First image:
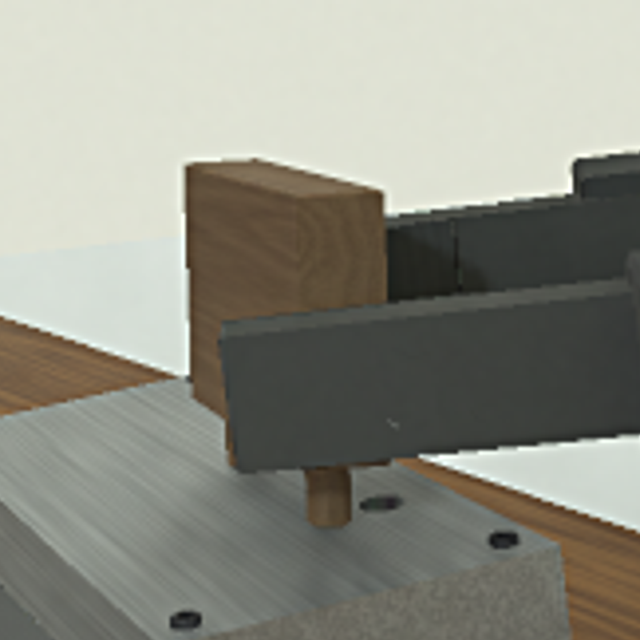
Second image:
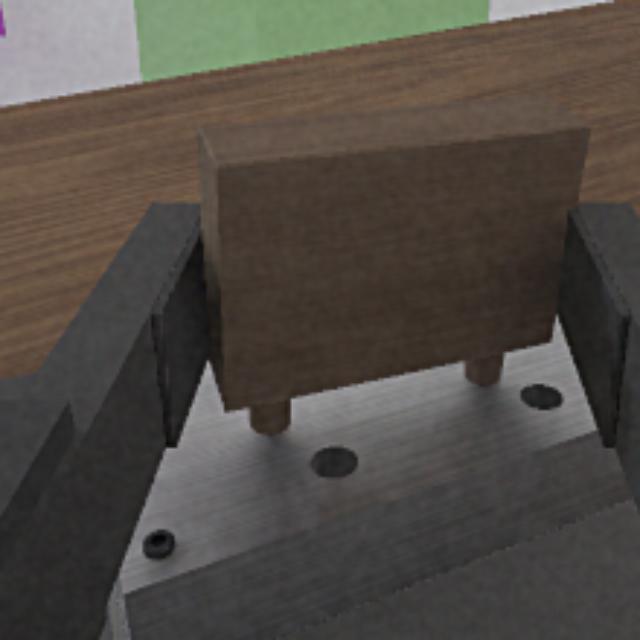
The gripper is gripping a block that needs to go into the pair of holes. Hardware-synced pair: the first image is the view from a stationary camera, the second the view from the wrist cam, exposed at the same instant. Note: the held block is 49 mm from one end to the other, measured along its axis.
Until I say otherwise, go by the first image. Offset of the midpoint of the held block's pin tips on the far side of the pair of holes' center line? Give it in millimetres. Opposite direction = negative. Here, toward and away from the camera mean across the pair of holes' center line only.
-9.5

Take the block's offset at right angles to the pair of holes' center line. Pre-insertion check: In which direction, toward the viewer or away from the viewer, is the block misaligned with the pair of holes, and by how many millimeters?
Toward the viewer, 9.5 mm

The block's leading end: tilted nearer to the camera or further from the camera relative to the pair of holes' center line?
nearer

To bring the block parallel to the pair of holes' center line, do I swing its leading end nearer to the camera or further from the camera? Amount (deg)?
3° further

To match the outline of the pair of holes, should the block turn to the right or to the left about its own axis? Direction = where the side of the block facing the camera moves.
right

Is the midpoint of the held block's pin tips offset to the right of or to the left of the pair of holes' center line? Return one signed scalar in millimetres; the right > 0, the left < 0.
-7.0

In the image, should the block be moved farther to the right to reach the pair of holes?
Yes

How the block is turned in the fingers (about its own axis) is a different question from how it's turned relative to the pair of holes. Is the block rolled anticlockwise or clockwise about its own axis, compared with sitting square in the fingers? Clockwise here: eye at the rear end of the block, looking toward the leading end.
anticlockwise
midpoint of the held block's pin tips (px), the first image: (285, 492)
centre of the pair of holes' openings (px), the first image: (329, 474)
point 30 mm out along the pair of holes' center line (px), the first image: (304, 289)
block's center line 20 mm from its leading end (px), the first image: (281, 364)
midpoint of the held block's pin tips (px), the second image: (381, 398)
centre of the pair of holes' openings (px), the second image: (443, 427)
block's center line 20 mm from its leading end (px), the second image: (388, 298)
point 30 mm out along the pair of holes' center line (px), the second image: (449, 257)
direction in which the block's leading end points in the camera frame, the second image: [-0.06, 0.89, 0.46]
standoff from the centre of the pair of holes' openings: 0.8 mm
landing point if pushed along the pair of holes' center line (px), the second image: (381, 403)
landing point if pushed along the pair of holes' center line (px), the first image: (286, 498)

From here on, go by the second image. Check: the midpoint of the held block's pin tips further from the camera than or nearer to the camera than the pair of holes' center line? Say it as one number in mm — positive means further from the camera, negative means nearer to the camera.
+6.0

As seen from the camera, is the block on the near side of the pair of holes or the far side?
far
